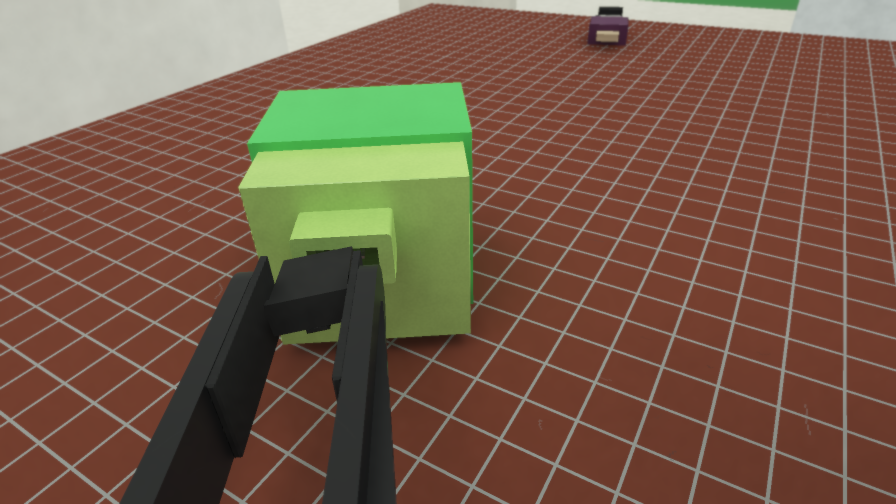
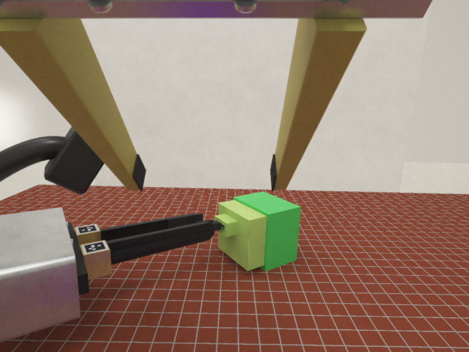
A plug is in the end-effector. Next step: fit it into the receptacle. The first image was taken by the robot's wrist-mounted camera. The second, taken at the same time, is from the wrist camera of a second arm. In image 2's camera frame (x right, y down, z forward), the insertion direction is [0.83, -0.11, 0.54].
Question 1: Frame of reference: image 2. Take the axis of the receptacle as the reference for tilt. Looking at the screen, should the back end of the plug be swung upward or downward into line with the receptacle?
downward
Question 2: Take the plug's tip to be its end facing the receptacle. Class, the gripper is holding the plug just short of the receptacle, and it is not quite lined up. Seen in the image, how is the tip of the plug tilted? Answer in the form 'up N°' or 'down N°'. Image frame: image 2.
down 6.1°
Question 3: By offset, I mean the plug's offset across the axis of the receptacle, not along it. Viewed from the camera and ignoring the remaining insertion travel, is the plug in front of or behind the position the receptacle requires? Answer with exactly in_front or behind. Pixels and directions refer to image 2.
behind
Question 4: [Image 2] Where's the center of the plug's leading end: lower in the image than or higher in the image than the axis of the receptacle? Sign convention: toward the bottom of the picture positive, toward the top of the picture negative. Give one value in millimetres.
-2
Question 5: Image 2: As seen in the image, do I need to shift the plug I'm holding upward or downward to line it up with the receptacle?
downward
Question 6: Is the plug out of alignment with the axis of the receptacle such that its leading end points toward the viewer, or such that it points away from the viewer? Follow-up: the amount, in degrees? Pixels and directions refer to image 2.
away, 6.7°
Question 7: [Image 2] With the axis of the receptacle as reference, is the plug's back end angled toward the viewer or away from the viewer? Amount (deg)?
toward, 6.7°
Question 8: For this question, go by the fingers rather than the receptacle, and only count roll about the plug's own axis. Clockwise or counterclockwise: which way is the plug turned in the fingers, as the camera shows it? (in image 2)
counterclockwise
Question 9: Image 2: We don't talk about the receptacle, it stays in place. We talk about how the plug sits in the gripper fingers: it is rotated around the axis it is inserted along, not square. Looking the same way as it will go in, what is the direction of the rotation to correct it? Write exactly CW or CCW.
CW
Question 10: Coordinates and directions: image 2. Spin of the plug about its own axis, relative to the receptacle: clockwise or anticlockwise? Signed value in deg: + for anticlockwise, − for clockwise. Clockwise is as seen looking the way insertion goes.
7.8
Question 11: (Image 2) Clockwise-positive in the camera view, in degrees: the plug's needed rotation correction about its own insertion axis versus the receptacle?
7.8°
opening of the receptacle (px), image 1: (344, 262)
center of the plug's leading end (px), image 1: (322, 265)
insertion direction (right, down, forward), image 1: [-0.05, -0.57, 0.82]
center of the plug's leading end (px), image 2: (216, 224)
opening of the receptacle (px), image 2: (220, 226)
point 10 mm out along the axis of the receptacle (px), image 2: (211, 228)
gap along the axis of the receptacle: 1 mm
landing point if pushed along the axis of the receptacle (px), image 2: (217, 224)
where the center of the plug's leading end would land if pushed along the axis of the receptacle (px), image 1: (322, 262)
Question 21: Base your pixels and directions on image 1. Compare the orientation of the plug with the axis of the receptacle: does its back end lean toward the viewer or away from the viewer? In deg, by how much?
toward, 9.1°
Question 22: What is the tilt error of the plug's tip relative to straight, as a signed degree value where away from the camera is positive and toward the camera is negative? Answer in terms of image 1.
+9.1°
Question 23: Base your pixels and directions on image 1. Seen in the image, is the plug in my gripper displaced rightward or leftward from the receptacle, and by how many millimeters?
Leftward, 5 mm
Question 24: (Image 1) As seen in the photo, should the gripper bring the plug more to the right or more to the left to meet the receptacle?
It should bring it more to the right.
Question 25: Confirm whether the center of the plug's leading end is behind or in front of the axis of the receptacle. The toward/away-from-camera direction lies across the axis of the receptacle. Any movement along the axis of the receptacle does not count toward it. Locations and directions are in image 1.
behind
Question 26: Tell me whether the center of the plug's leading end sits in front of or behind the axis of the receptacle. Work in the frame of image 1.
behind
